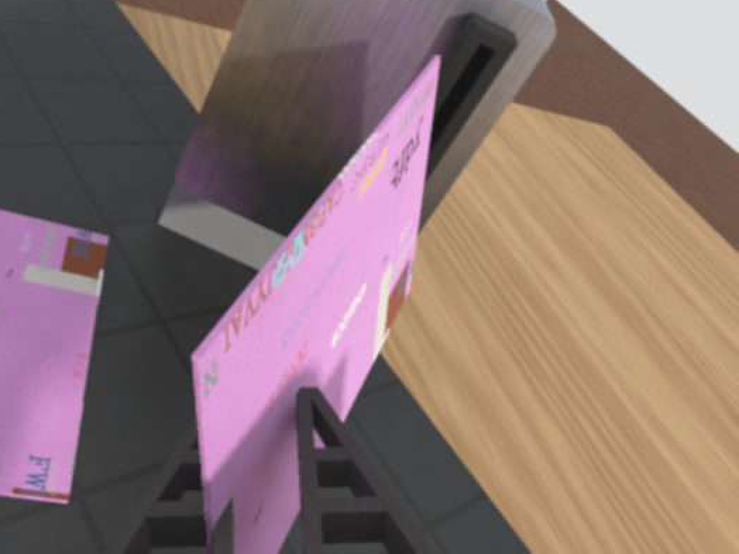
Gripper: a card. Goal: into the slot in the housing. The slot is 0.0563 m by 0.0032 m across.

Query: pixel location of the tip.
(421, 183)
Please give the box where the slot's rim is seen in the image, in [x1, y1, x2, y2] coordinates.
[351, 44, 494, 254]
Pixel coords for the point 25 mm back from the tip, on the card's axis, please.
(383, 248)
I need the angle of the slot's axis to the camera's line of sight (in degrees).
28
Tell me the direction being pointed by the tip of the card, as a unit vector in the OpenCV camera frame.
[0.42, -0.49, 0.77]
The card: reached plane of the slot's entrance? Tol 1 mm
No
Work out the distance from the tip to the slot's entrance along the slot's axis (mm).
11.2
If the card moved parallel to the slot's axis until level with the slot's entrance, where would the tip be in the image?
(422, 157)
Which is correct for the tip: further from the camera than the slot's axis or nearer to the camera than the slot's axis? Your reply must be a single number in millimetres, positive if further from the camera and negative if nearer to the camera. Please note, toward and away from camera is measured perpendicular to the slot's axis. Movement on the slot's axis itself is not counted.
-0.7
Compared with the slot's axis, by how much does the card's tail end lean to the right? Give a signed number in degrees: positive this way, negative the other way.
-15
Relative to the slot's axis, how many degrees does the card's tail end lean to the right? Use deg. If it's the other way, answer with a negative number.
-15
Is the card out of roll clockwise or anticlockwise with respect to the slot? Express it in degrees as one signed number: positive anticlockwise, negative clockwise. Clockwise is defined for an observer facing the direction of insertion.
23
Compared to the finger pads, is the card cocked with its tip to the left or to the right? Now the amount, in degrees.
26° right
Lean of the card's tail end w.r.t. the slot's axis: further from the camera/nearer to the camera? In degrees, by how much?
1° nearer
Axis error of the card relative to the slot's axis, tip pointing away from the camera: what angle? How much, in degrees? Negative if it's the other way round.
1
